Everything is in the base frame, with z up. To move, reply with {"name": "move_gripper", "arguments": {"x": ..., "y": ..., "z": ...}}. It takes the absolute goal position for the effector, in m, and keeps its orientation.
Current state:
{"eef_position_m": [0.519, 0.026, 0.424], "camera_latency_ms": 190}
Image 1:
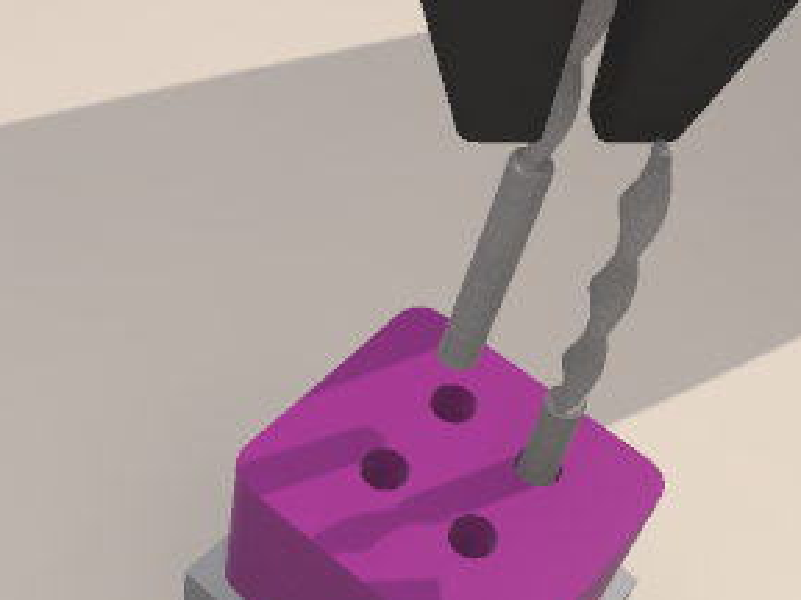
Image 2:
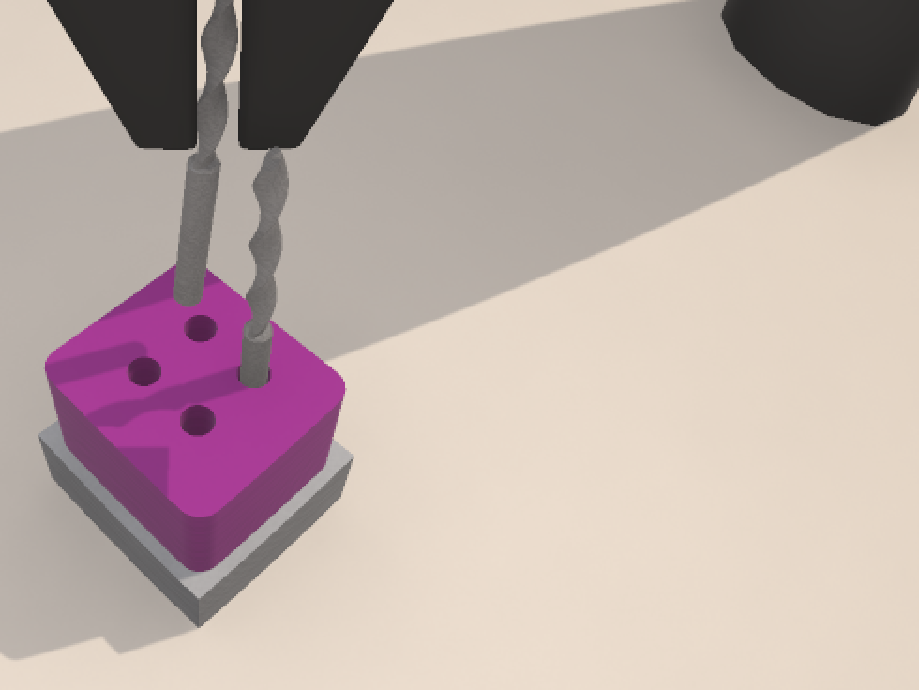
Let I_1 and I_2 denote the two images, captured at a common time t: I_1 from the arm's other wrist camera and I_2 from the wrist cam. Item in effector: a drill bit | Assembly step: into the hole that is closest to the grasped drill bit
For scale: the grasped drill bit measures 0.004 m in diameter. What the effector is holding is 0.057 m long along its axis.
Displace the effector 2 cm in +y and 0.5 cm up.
{"name": "move_gripper", "arguments": {"x": 0.519, "y": 0.046, "z": 0.429}}
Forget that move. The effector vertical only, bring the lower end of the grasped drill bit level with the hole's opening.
{"name": "move_gripper", "arguments": {"x": 0.519, "y": 0.026, "z": 0.414}}
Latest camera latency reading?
190 ms
